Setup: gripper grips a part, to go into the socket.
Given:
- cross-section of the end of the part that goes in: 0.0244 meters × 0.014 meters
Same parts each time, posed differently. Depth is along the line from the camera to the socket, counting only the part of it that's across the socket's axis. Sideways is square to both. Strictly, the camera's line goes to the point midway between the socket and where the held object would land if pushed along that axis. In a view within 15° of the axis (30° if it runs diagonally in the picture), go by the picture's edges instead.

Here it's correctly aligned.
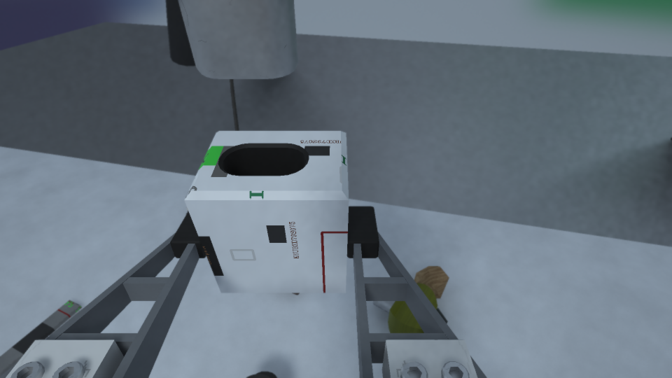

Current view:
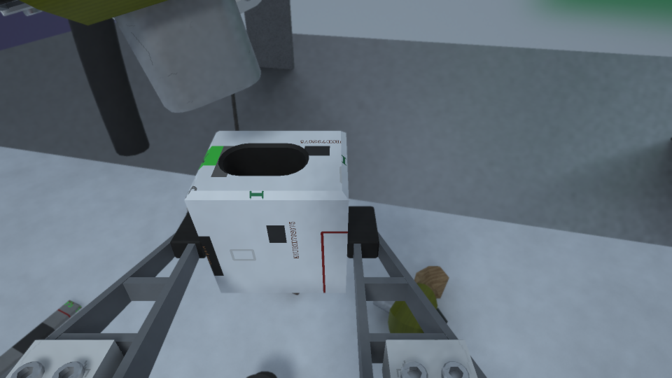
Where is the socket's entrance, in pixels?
(264, 158)

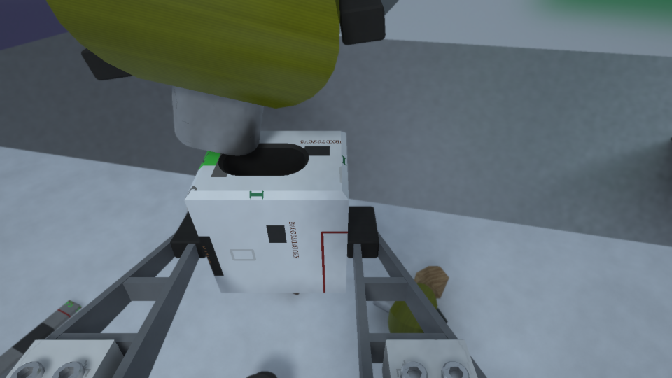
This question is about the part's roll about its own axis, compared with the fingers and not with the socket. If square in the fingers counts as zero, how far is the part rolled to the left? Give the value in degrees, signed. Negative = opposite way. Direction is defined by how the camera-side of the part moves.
1
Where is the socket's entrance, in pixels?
(264, 158)

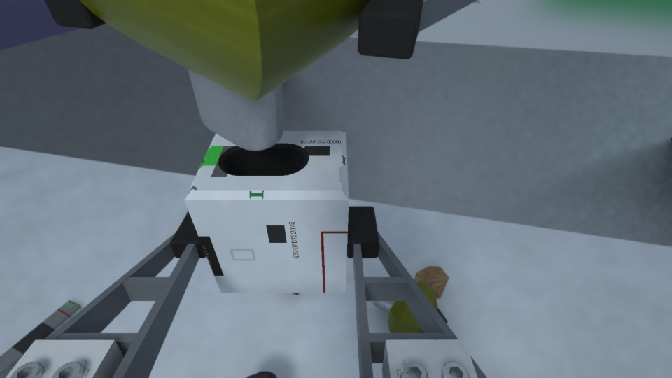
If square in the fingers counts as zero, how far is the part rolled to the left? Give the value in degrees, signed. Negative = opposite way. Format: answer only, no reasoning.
19
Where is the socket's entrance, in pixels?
(264, 158)

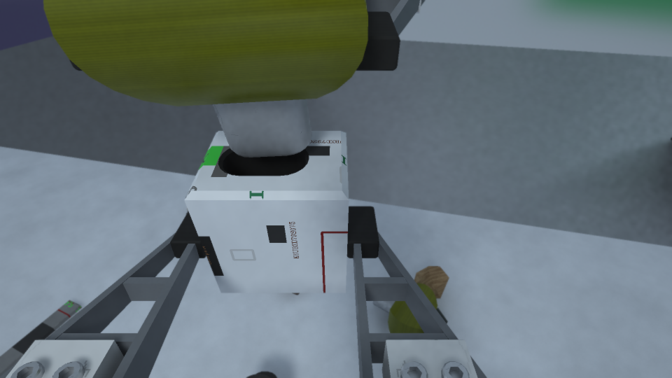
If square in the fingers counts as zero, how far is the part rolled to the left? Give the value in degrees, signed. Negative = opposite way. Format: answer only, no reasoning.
0
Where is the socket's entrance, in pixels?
(264, 158)

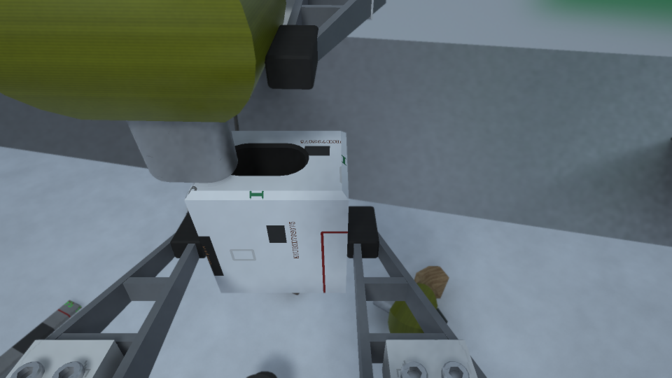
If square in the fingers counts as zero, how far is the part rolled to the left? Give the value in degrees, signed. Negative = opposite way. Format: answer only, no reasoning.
0
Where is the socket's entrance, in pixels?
(264, 158)
